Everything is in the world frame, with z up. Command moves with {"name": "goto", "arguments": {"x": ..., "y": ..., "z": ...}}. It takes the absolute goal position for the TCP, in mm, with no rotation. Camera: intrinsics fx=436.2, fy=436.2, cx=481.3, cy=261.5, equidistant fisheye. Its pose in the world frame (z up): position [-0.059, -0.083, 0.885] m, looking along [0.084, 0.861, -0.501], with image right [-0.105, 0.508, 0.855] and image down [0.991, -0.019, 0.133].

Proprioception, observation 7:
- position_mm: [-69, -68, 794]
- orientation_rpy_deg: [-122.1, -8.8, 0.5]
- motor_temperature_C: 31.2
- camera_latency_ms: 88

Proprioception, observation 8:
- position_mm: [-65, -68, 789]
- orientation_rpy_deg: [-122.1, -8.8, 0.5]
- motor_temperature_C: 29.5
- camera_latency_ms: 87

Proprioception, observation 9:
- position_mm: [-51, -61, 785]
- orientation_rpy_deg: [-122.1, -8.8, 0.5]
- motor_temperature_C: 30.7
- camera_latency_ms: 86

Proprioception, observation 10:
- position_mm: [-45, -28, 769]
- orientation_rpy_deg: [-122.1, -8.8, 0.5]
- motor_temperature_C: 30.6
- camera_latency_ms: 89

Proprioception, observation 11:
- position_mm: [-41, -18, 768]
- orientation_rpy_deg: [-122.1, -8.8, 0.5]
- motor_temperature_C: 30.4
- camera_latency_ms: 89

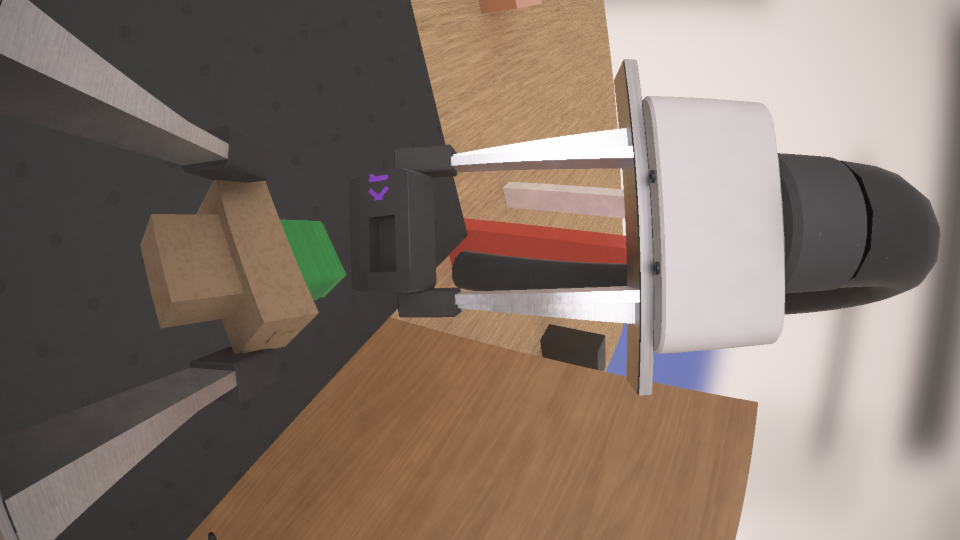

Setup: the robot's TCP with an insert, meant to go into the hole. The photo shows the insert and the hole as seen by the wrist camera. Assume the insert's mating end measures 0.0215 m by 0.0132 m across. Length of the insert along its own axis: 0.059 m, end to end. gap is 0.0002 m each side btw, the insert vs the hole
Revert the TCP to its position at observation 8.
{"name": "goto", "arguments": {"x": -65, "y": -68, "z": 789}}
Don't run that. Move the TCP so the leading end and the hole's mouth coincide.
{"name": "goto", "arguments": {"x": -46, "y": 12, "z": 766}}
